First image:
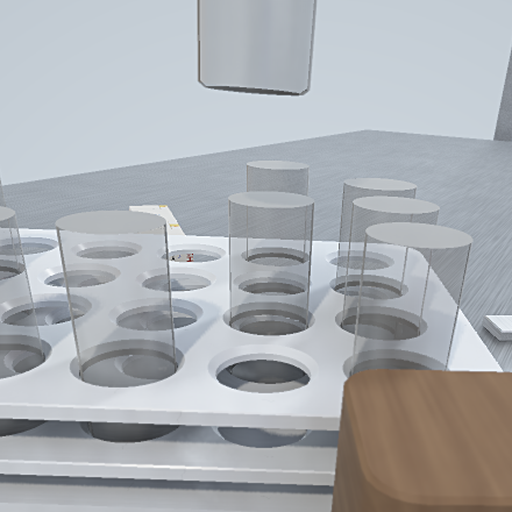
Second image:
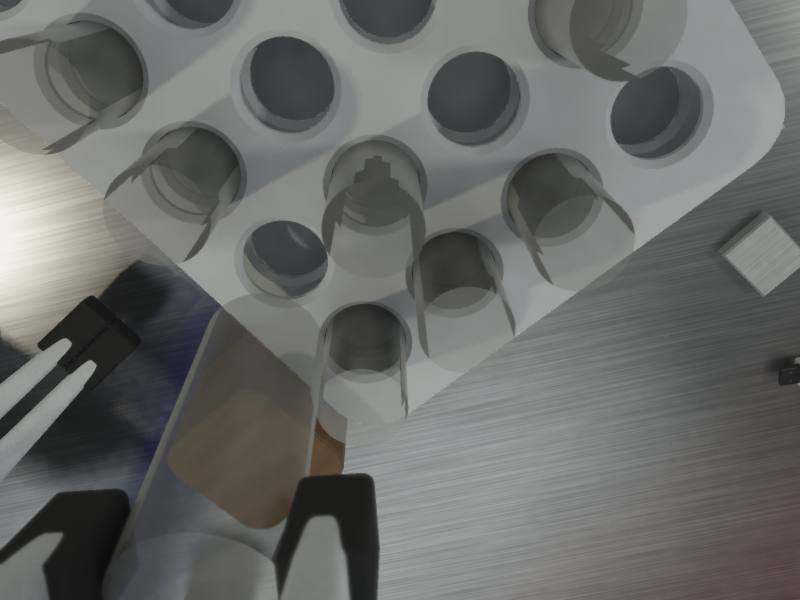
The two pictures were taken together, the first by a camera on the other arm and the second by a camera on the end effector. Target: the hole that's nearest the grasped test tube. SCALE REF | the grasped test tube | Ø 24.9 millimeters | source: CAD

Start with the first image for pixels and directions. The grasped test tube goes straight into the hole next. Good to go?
Not yet. Move the grasped test tube 3.0 mm right and 9.1 mm to the near side. Then push it straight in.

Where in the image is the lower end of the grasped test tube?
(254,90)

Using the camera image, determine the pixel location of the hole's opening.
(263,366)

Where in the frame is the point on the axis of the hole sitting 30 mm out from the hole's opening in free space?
(265,253)

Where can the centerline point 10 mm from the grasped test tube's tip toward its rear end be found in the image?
(255,36)

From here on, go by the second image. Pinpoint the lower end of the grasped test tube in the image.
(265,343)

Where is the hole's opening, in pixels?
(284,263)

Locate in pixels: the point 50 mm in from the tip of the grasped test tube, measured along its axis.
(220,516)

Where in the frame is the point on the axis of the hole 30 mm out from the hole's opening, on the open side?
(270,308)

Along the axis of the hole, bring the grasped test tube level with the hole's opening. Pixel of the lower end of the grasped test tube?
(297,236)

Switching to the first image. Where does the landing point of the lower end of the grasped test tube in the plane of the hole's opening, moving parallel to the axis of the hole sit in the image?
(252,352)
